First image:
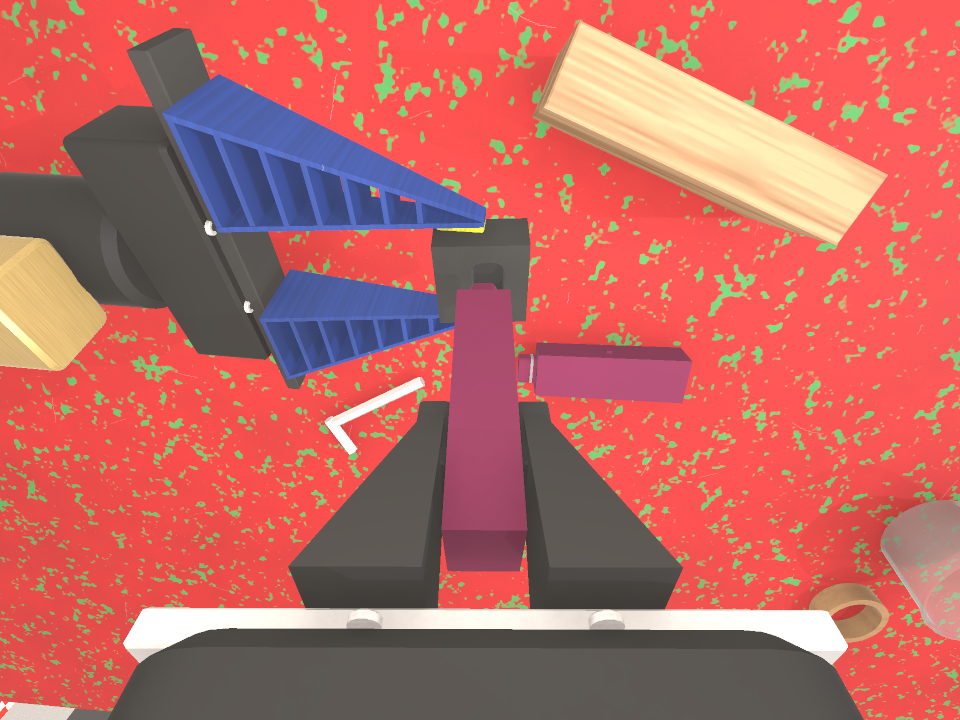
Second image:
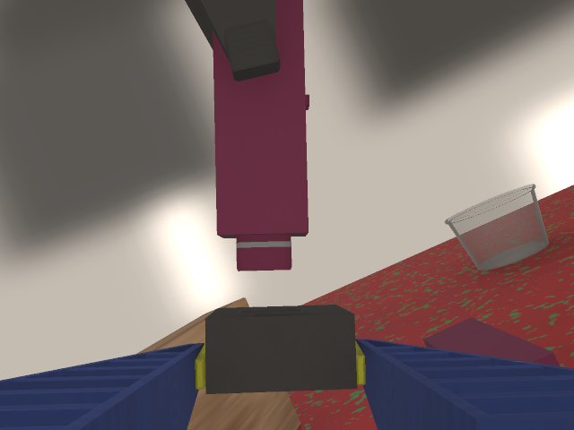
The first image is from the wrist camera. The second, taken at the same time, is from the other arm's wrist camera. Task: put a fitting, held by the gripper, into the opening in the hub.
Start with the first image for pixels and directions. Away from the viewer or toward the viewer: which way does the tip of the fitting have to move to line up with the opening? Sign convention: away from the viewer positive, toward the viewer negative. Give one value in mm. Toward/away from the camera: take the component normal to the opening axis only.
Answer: +1

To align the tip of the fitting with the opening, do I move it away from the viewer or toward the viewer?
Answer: Away
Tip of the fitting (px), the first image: (483, 298)
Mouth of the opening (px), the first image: (488, 282)
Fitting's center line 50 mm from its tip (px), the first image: (483, 429)
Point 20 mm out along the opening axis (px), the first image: (488, 323)
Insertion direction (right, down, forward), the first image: [0.00, -0.74, 0.67]
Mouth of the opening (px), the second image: (271, 310)
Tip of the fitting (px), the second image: (264, 270)
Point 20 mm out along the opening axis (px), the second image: (269, 230)
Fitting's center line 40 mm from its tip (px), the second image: (261, 113)
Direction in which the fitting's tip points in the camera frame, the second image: [0.03, 1.00, -0.10]
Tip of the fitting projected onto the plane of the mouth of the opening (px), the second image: (265, 310)
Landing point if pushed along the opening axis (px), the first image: (483, 279)
